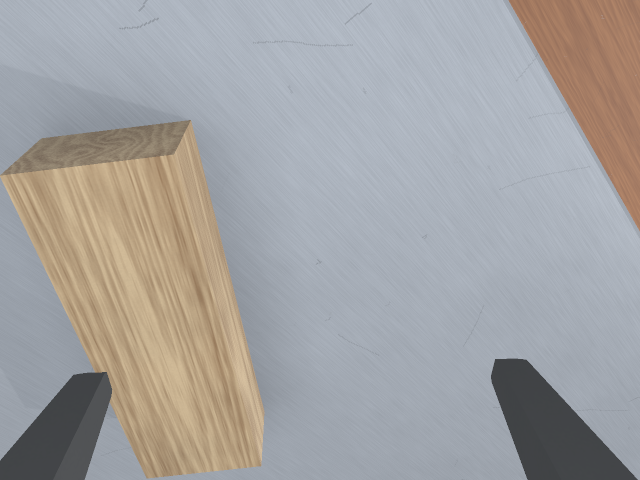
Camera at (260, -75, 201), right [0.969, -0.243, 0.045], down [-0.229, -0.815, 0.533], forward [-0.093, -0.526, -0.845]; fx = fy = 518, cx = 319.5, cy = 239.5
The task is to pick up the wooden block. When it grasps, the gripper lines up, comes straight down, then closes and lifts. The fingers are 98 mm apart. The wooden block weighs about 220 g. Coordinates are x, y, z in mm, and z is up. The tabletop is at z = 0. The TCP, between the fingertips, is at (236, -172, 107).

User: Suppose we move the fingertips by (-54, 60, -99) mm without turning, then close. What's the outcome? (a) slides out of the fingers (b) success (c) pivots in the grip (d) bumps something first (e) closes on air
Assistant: e
